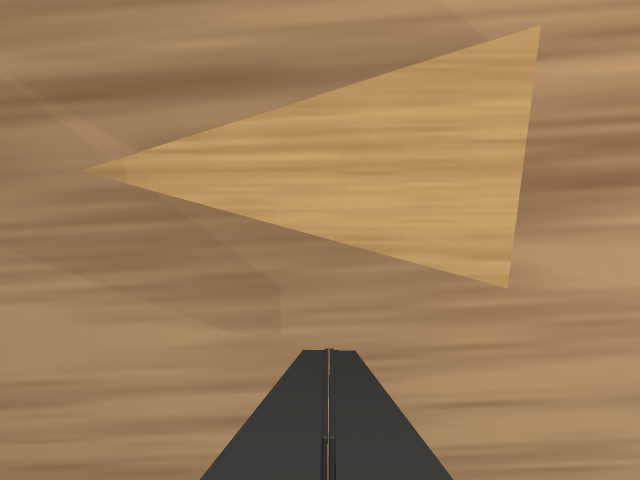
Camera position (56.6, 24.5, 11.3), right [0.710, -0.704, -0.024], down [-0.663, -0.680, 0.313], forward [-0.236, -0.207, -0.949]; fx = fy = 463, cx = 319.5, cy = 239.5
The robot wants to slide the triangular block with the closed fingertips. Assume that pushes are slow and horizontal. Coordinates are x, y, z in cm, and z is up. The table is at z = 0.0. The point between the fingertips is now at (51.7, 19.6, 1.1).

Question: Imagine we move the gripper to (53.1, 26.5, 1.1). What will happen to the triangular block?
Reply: It slides, and turns clockwise by about 20° (seen from above).

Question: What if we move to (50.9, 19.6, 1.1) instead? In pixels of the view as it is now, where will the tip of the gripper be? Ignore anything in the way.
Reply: (306, 390)
